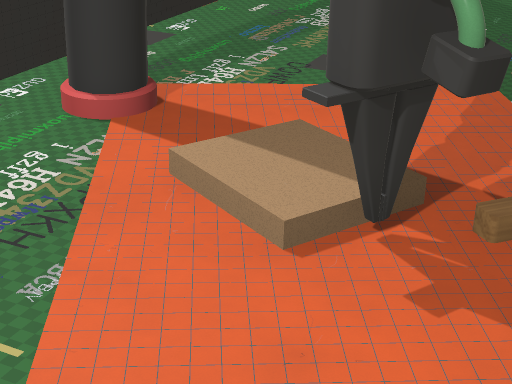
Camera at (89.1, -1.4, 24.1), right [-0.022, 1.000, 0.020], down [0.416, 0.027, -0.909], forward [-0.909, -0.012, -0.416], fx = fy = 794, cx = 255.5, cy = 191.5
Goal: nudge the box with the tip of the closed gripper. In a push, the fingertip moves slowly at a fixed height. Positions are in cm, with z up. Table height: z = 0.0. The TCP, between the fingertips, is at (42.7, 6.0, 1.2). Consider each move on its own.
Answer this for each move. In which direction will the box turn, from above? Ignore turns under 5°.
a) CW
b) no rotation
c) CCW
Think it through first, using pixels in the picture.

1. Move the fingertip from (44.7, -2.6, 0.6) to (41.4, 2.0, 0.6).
Center of mass: (292, 175)
Path: (244, 236) to (314, 215)
Looking along the push, its line passes 5.5 cm right of the center of mass.
Pushing on the right turns it counterclockwise.
Answer: c

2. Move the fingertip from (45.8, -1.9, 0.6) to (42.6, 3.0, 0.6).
Center of mass: (292, 175)
Path: (254, 245) to (331, 224)
Looking along the push, its line passes 7.2 cm right of the center of mass.
Pushing on the right turns it counterclockwise.
Answer: c

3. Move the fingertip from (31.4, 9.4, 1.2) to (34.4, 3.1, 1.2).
Center of mass: (292, 175)
Path: (404, 154) to (325, 167)
The line of the push goes through the center of mass.
That leaves almost no lever to turn it.
Answer: b

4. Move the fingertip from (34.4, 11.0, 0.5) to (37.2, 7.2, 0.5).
Center of mass: (292, 175)
Path: (431, 178) to (384, 192)
Looking along the push, its line passes 5.2 cm left of the center of mass.
Pushing on the left turns it clockwise.
Answer: a

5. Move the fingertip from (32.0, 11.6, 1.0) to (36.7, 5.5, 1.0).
Center of mass: (292, 175)
Path: (433, 160) to (360, 183)
Looking along the push, its line passes 3.9 cm left of the center of mass.
Pushing on the left turns it clockwise.
Answer: a

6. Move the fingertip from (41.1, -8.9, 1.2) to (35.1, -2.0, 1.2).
Center of mass: (292, 175)
Path: (152, 201) to (257, 169)
Looking along the push, its line passes 2.1 cm left of the center of mass.
Pushing on the left turns it clockwise.
Answer: a
